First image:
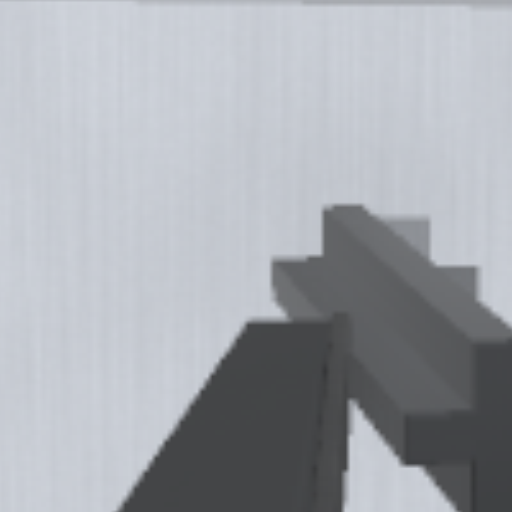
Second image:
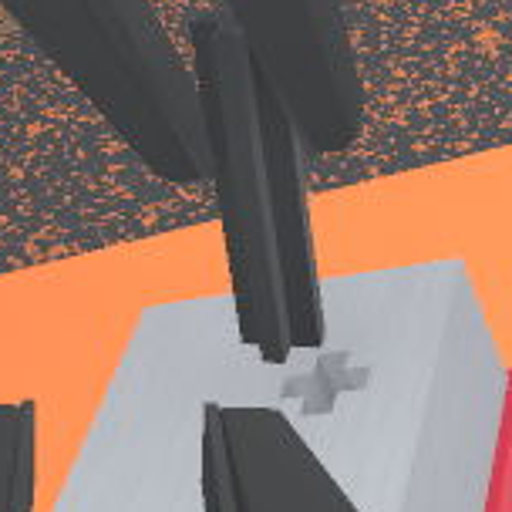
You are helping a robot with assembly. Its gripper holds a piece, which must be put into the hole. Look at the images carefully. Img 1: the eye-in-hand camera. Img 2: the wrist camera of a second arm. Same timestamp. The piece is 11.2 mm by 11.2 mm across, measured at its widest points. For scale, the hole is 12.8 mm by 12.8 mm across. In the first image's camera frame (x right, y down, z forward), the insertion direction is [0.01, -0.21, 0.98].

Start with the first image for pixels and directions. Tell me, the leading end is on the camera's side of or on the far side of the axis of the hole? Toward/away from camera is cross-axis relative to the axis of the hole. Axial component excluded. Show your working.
The first image: leading end at (341, 274), hole at (401, 292)
The second image: leading end at (283, 340), hole at (324, 382)
Let g be the gap along the axis, d the offset away from the first image's camera, and s the offset to the right in the first image
s ≈ -4.9 mm
In the first image it looks -1.3 mm out along the axis: 0.3 g + 0.95 d + 0.04 s = -1.3
In the second image it looks 7.6 mm out along the axis: 0.81 g - 0.5 d - 0.31 s = 7.6
Solving: g = 5.7 mm, d = -3.0 mm
=> camera's side
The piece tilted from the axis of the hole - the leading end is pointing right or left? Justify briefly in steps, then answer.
Leading end at (341, 274)
30 mm back along its center line: (426, 361)
If it were straight, that would be at (324, 406)
The difference has a component of 97.9 px right
At about 15.08 px/mm, that's 97.9 / 15.08 = 6.5 mm
Its rear end leans asin(6.5 / 30) = 13° that way, so its leading end points left
=> left
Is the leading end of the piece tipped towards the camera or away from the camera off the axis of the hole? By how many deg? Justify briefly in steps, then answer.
Leading end at (341, 274)
30 mm back along its center line: (426, 361)
If it were straight, that would be at (324, 406)
The difference has a component of 49.3 px towards the camera
At about 14.31 px/mm, that's 49.3 / 14.31 = 3.4 mm
Its rear end leans asin(3.4 / 30) = 7° that way, so its leading end points away from the camera
=> 7° away
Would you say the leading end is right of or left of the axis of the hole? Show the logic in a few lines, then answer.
Leading end at (341, 274), hole at (401, 292)
Gap along the axis ≈ 5.7 mm
Pushed straight in, it lands at (344, 254)
Its miss has a component of 59.9 px left
Scale that way ≈ 12.13 px/mm
Offset = 59.9 / 12.13 = 4.9 mm
=> left
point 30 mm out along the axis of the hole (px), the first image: (396, 423)
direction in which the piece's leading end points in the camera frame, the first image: [-0.22, -0.11, 0.97]
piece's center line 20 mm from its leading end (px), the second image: (265, 216)
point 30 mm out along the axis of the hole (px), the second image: (243, 210)
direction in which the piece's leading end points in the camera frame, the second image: [0.18, 0.85, 0.50]
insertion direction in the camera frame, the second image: [0.42, 0.78, 0.47]
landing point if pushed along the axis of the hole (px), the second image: (298, 370)
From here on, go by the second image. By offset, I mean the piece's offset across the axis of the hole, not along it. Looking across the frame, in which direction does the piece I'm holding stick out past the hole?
To the left.
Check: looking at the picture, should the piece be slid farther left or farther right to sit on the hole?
Farther right
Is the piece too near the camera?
No
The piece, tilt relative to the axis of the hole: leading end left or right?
left
